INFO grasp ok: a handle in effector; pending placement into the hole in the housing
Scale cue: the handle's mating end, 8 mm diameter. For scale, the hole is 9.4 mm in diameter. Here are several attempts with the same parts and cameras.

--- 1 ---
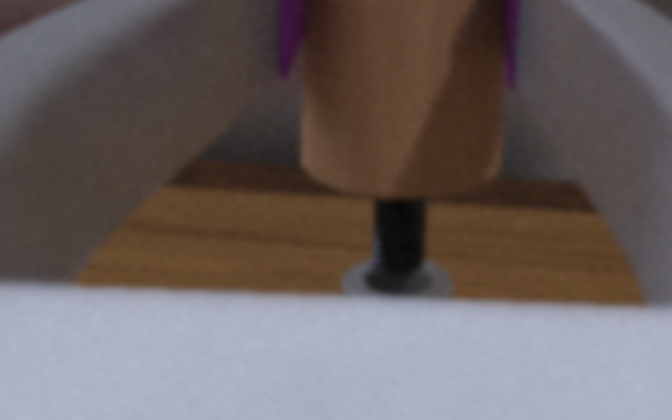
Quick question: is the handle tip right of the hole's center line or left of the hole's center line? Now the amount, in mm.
0.0 mm

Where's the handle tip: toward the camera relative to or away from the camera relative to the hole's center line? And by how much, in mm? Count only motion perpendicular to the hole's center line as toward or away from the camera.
0.0 mm

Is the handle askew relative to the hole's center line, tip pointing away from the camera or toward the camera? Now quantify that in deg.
0°

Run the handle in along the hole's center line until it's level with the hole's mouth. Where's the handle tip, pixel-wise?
(398, 279)

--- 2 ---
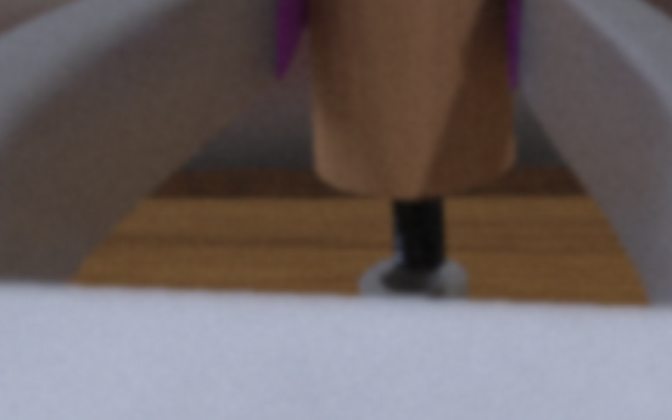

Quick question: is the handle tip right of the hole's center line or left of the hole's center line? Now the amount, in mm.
Right, 1.1 mm

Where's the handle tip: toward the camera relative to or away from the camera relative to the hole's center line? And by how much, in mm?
Toward, 3.0 mm

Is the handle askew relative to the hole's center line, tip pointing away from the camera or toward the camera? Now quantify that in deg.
0°

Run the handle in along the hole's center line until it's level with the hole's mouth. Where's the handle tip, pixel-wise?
(421, 286)

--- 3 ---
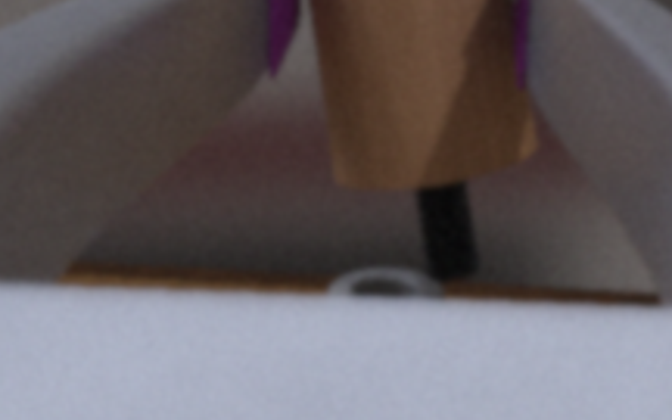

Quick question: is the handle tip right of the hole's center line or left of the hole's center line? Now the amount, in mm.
Right, 9.4 mm

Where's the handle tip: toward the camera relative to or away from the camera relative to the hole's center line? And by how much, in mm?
Away, 3.3 mm

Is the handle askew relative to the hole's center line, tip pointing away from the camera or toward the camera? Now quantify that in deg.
Toward, 4°

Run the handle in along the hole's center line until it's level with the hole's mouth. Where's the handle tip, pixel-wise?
(454, 282)

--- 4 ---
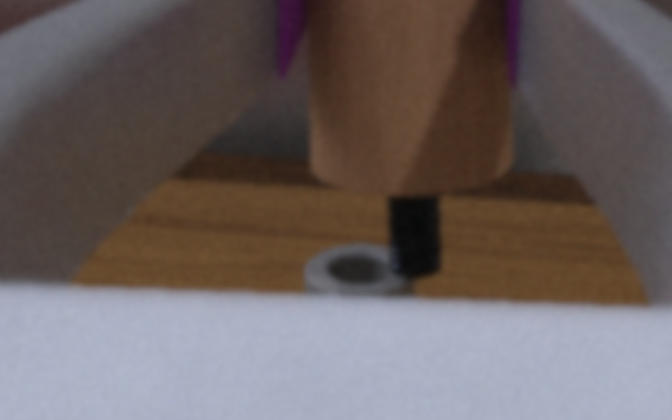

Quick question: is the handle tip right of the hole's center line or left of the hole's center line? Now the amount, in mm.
Right, 8.0 mm

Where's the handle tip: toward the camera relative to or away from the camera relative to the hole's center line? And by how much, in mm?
Toward, 1.0 mm

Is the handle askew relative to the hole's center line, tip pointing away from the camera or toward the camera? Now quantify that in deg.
Toward, 3°

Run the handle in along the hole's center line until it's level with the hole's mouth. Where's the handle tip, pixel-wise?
(415, 272)

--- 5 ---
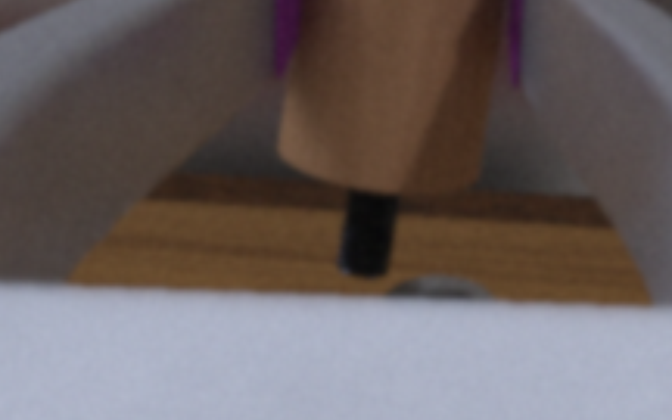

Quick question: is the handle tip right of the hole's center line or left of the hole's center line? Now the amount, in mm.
Left, 11.2 mm

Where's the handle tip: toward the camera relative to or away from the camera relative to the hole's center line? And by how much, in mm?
Away, 2.4 mm

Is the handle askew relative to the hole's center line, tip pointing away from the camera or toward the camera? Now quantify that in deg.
Toward, 4°

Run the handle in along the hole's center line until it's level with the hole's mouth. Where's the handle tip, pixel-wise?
(362, 290)

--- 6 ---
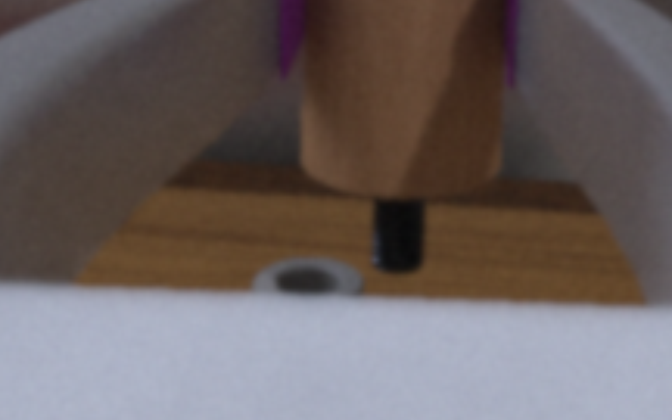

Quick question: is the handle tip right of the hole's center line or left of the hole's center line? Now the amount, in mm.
Right, 12.9 mm

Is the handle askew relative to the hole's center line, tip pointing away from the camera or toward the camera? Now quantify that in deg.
0°

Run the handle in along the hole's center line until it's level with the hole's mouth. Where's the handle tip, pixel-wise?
(397, 282)

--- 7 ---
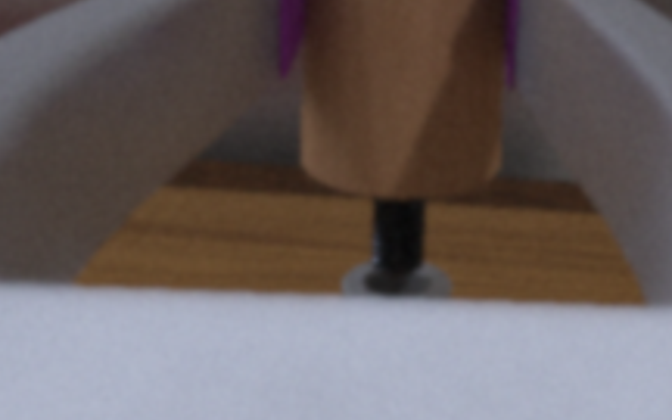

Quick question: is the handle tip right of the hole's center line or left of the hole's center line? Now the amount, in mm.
0.0 mm

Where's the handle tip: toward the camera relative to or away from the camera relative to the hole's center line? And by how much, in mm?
0.0 mm

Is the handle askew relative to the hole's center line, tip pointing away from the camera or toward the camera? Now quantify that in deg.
0°

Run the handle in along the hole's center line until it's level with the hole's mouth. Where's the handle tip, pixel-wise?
(397, 281)

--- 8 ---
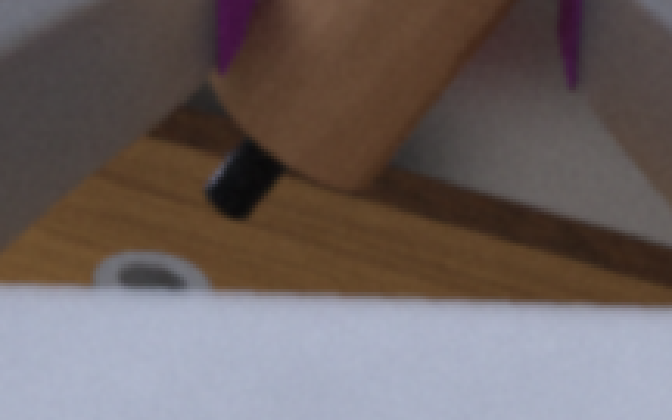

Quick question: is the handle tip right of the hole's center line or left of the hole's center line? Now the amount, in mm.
Right, 6.9 mm

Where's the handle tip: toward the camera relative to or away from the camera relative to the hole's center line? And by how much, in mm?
Away, 8.8 mm

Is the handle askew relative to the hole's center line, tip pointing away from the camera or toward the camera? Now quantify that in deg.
Away, 3°

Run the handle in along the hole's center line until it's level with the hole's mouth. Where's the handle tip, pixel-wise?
(210, 260)
